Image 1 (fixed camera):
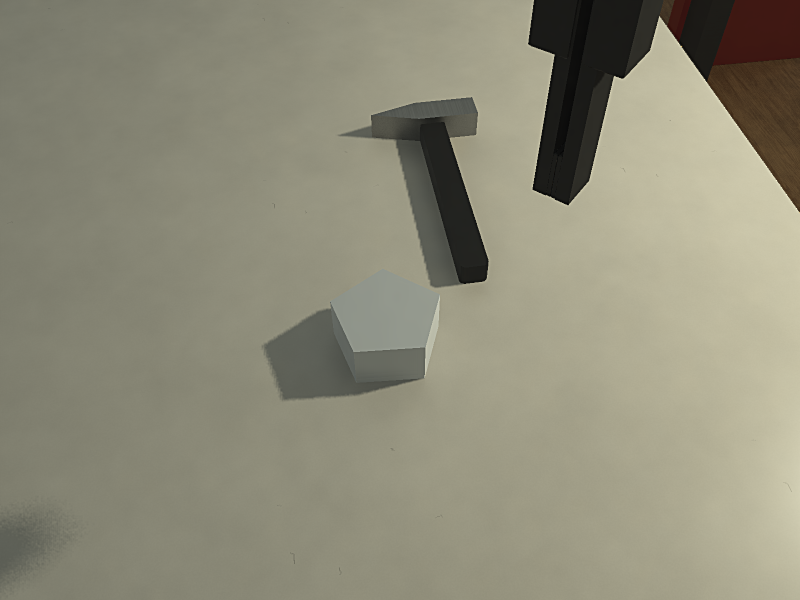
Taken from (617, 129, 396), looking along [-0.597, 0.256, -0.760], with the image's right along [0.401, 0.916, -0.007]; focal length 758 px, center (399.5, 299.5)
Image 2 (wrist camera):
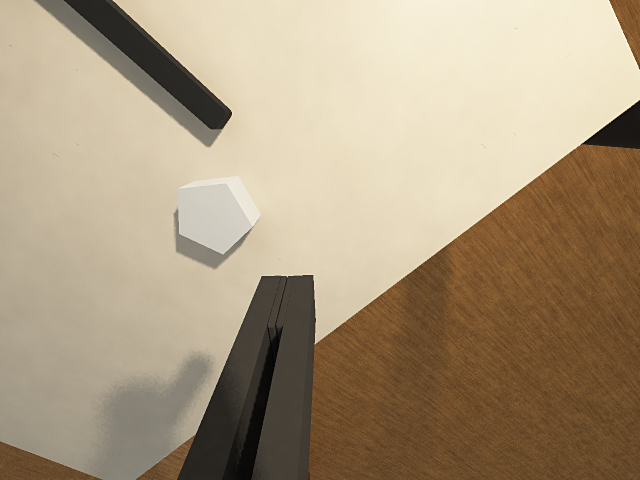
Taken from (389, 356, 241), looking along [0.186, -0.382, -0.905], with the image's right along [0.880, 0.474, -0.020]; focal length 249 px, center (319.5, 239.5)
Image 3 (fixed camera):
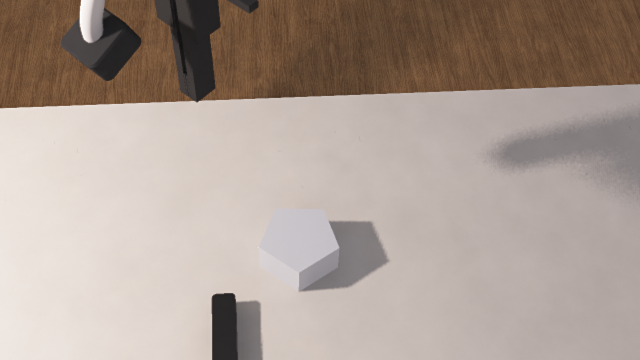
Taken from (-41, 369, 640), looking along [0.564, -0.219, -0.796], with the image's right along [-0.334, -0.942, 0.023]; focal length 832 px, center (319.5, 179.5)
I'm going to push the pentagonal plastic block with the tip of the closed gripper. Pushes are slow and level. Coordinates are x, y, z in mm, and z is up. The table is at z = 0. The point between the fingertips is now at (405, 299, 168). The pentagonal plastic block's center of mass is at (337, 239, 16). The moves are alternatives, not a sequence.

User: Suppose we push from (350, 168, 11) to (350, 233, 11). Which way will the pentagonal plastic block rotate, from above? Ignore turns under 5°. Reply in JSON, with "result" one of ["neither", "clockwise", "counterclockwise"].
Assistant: {"result": "counterclockwise"}

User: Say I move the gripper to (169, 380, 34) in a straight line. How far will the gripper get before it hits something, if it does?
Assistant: All the way

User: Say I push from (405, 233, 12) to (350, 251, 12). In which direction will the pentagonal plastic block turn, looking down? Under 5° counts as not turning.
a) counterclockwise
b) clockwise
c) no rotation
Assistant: a

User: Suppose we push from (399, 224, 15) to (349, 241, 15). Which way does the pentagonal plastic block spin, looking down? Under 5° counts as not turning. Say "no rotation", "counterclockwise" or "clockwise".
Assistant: counterclockwise
